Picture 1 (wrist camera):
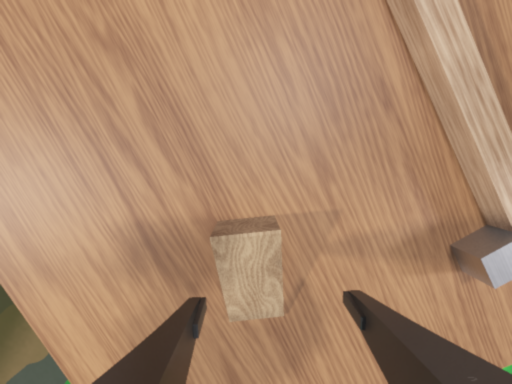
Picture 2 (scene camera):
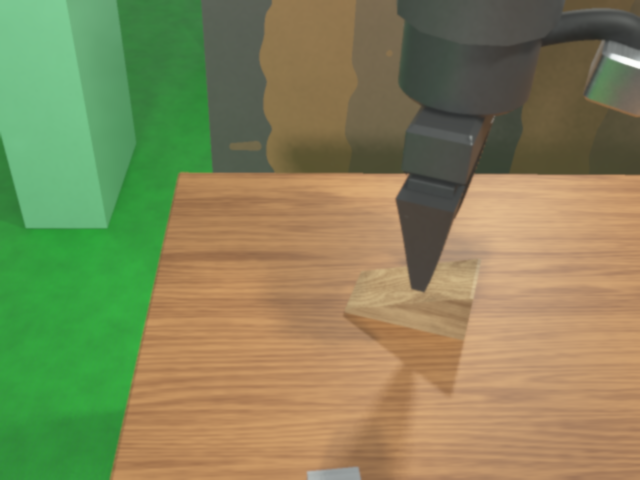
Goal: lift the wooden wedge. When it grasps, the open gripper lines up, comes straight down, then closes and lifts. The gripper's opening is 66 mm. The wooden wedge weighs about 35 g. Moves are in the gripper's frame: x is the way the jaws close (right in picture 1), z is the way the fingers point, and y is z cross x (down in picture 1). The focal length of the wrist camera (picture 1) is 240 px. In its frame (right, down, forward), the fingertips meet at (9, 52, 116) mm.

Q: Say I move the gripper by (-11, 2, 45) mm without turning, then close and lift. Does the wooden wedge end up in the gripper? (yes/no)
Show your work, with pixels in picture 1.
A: Open fingertips: (201, 265) and (300, 261)
Their height above the table: 12 mm
Way in: clear.
The fingers overlap it by 12 mm from their tips.
Width at the pads: 40 mm
Once gripped, the pads press on it head-on.
Weight: about 35 g
Center of mass: (250, 262), 1 mm horizontally from the middle of where it's gripped
The pads can hold that.
Answer: yes
